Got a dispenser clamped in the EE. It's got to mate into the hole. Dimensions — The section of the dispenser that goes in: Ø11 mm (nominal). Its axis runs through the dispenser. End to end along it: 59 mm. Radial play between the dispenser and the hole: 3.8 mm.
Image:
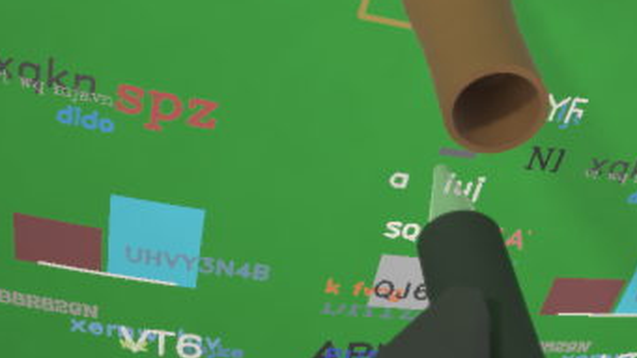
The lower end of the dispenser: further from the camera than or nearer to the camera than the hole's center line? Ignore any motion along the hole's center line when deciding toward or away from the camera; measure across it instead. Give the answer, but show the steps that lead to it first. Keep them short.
Tip at [440, 168], hole at [497, 110]
Gap along the axis ≈ 14.7 mm
Pushed straight in, it lands at [427, 120]
Its miss has a component of 11.9 px nearer to the camera
Scale that way ≈ 3.97 px/mm
Offset = 11.9 / 3.97 = 3.0 mm
Answer: Nearer
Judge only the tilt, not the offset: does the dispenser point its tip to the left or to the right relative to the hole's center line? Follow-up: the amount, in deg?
Right, 1°
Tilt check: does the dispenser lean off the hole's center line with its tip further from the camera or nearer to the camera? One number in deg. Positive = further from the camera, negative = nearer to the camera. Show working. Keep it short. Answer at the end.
If it were straight, the dispenser would be seen about 42° from end-on
It's seen about 38° from end-on
Its rear end leans 42 - 38 = 4° nearer to the camera, so its tip points further from the camera
Answer: 4
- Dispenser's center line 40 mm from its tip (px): [483, 325]
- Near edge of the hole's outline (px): [486, 74]
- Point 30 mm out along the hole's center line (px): [536, 212]
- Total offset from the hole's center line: 14.3 mm
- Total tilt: 4°
